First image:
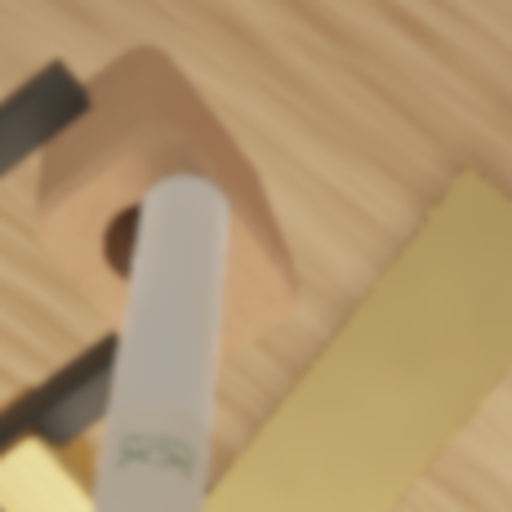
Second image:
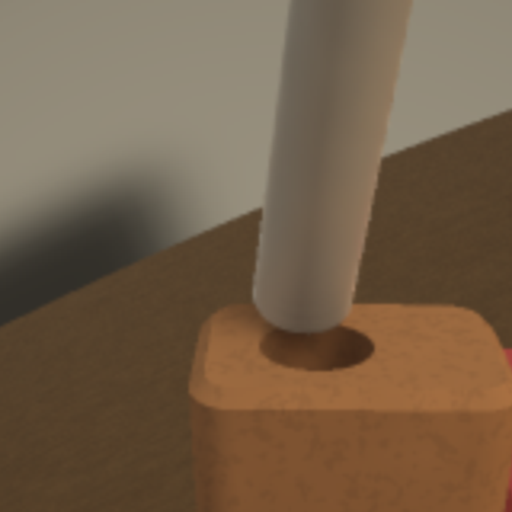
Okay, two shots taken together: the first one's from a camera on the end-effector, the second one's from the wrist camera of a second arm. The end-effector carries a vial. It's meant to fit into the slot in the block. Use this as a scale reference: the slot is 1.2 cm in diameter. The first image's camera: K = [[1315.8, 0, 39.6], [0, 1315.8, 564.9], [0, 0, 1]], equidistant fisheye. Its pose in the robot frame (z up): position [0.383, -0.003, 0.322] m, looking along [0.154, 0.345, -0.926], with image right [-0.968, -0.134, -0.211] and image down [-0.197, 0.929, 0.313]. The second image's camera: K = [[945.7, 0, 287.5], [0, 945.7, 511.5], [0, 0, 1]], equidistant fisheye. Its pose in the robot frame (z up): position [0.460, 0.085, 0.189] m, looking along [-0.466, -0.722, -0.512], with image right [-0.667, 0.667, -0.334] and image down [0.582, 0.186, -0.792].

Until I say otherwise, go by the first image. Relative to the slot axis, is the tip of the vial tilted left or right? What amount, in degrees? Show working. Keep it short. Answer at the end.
Tip at [186, 207]
50 mm back along its center line: [150, 490]
If it were straight, that would be at [223, 389]
The difference has a component of 88.5 px left
At about 10.37 px/mm, that's 88.5 / 10.37 = 8.5 mm
Its rear end leans asin(8.5 / 50) = 10° that way, so its tip points right
Answer: 10° right

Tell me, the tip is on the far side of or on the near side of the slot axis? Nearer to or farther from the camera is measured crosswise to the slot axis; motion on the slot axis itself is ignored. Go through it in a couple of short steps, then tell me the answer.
The first image: tip at [186, 207], slot at [147, 244]
The second image: tip at [301, 305], slot at [316, 345]
Let g be the gap along the axis, d the offset away from the first image's camera, and s the offset to the right in the first image
s ≈ 5.7 mm
In the first image it looks -4.1 mm out along the axis: 0.37 g + 0.93 d - 0.04 s = -4.1
In the second image it looks 4.4 mm out along the axis: 0.91 g - 0.18 d + 0.38 s = 4.4
Solving: g = 1.5 mm, d = -4.8 mm
Answer: near side

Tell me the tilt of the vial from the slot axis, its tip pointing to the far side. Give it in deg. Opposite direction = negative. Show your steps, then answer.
If it were straight, the vial would be seen about 20° from end-on
It's seen about 34° from end-on
Its rear end leans 34 - 20 = 14° to the far side, so its tip points to the near side
Answer: -14

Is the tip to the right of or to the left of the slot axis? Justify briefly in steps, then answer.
Tip at [186, 207], slot at [147, 244]
Gap along the axis ≈ 1.5 mm
Pushed straight in, it lands at [185, 203]
Its miss has a component of 44.2 px right
Scale that way ≈ 7.75 px/mm
Offset = 44.2 / 7.75 = 5.7 mm
Answer: right
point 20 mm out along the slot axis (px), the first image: [155, 306]
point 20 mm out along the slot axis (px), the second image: [319, 158]
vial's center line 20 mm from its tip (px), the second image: [326, 146]
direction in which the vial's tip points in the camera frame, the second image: [-0.12, 0.64, 0.76]
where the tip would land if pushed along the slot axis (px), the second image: [300, 318]

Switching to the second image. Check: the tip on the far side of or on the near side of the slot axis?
far side

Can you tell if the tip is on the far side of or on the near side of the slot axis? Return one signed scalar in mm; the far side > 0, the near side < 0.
7.2

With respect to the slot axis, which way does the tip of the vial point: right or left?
left
